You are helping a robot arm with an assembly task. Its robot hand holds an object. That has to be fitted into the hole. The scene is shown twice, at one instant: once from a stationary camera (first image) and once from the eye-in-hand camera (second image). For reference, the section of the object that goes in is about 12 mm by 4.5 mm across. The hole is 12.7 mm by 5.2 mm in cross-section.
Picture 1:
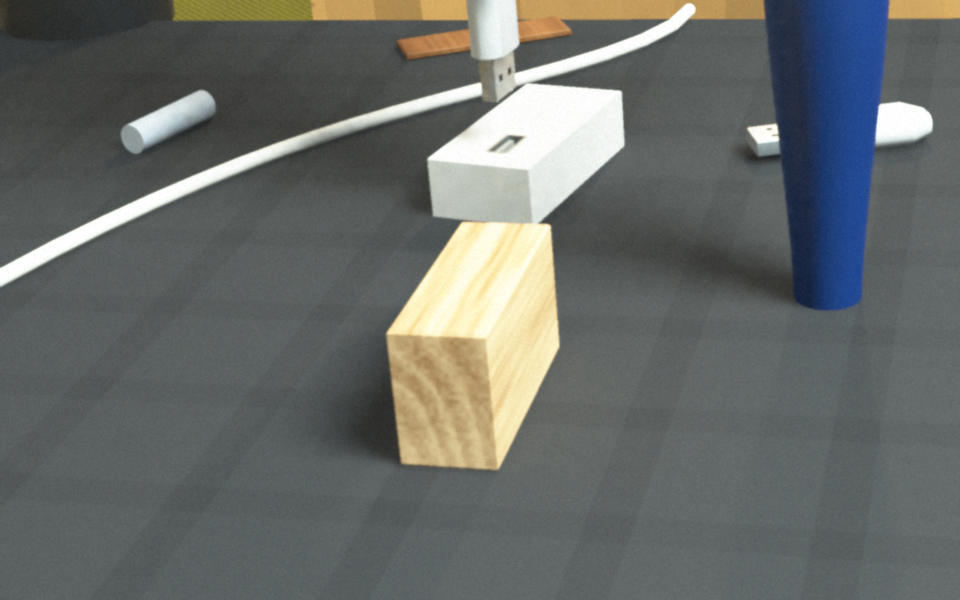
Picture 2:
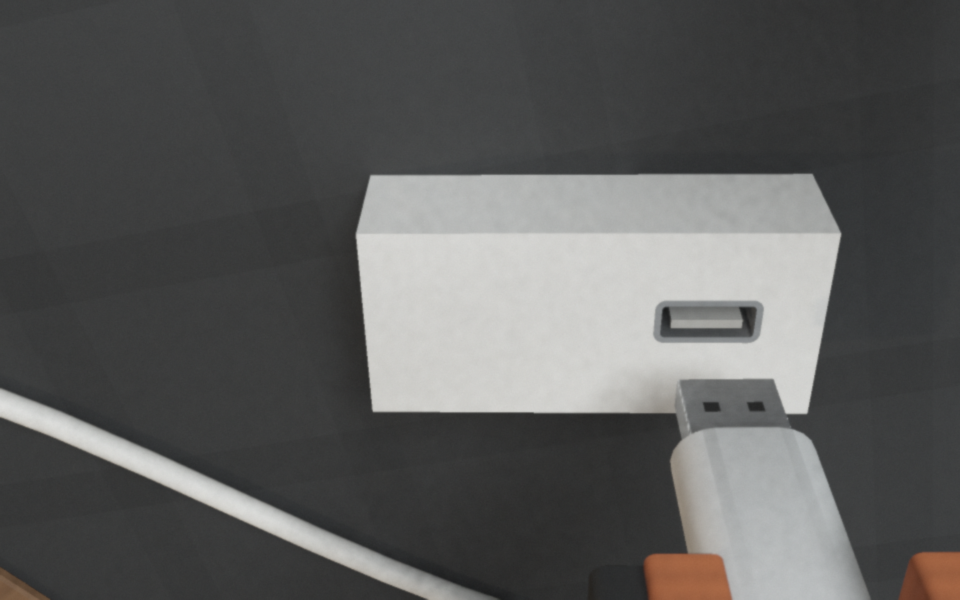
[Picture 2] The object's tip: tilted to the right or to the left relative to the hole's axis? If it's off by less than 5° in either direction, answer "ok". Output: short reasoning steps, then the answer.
Tip at (723, 391)
30 mm back along its center line: (775, 574)
If it were straight, that would be at (768, 574)
The difference has a component of 6.3 px to the right
At about 9.99 px/mm, that's 6.3 / 9.99 = 0.6 mm
Its rear end leans asin(0.6 / 30) = 1° that way, so its tip points to the left
Final answer: ok

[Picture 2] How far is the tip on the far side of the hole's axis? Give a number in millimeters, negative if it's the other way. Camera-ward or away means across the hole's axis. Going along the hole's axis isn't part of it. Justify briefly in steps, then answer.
Picture 2: tip at (723, 391), hole at (707, 321)
Picture 1: tip at (499, 94), hole at (506, 143)
Let g be the gap along the axis, d the offset away from picture 2's camera, and s the offset to the right in picture 2
s ≈ -0.2 mm
In picture 2 it looks 9.0 mm out along the axis: 0.59 g + 0.81 d = 9.0
In picture 1 it looks 13.3 mm out along the axis: 0.94 g + 0.07 d - 0.34 s = 13.3
Solving: g = 14.0 mm, d = 0.9 mm
Final answer: 0.9

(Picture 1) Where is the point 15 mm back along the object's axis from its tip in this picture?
(494, 40)

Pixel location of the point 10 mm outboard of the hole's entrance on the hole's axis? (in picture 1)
(503, 108)

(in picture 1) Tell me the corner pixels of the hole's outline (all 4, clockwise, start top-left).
(487, 151), (508, 135), (525, 136), (504, 153)

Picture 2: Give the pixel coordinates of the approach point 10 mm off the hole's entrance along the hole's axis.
(719, 366)

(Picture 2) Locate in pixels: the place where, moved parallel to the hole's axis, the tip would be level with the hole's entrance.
(707, 327)

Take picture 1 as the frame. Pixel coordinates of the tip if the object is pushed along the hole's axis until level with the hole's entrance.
(503, 143)
